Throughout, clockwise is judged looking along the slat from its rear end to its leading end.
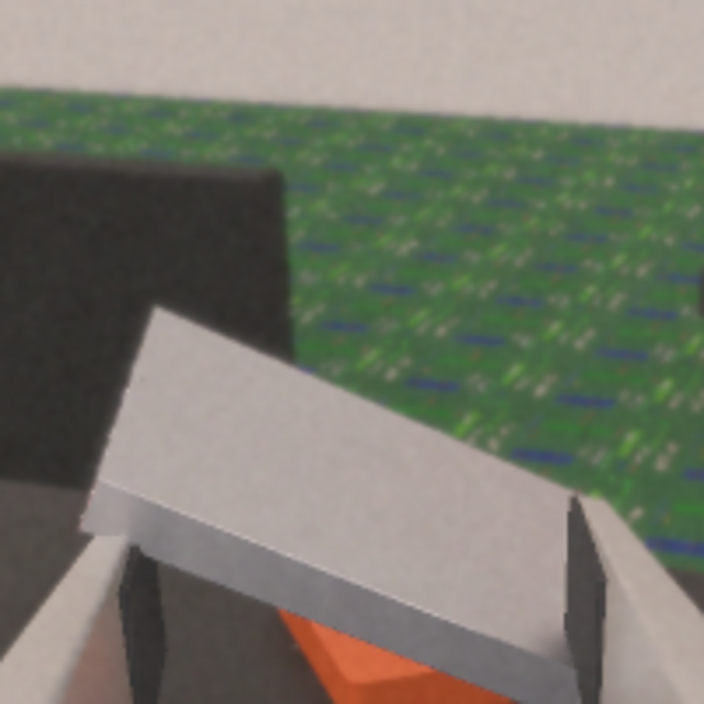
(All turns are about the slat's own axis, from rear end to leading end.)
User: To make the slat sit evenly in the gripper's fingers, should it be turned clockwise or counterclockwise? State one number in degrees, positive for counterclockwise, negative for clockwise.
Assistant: 26
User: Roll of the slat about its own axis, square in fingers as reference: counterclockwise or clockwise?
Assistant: clockwise
